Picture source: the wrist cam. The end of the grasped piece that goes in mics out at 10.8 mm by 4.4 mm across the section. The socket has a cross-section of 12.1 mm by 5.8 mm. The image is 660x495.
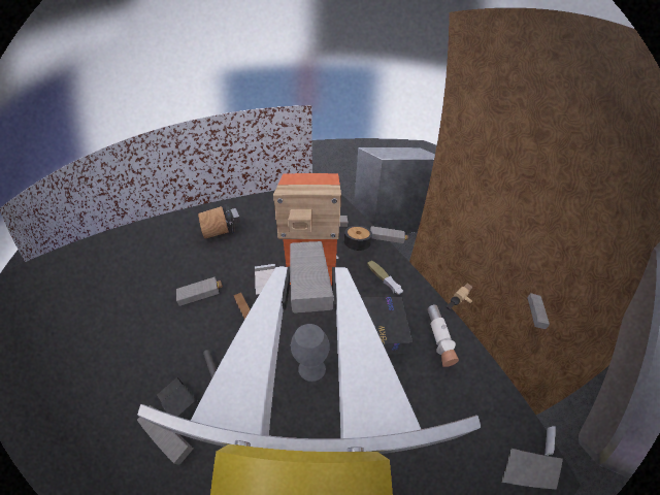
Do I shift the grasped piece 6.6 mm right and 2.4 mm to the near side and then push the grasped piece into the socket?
No. That move goes the wrong way. Swing the grasped piece's tail end 6° left and 5° to the far side, pivoting on its leading end. Move the grasped piece 6.6 mm left and 2.4 mm to the near side. Then guide it straight in.
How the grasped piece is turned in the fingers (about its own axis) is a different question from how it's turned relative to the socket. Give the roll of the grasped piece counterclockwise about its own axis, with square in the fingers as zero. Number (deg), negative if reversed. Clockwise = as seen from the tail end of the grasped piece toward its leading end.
0
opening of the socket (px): (299, 225)
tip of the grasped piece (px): (305, 244)
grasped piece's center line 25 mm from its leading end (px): (308, 264)
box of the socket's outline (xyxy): [292, 222, 307, 229]
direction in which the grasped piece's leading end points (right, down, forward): [-0.13, -0.55, 0.82]
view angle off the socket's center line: 32°
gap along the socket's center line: 19.8 mm
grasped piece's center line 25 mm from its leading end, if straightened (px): (303, 266)
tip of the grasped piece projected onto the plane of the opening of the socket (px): (307, 229)
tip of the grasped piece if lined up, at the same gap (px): (297, 240)
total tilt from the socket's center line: 8°
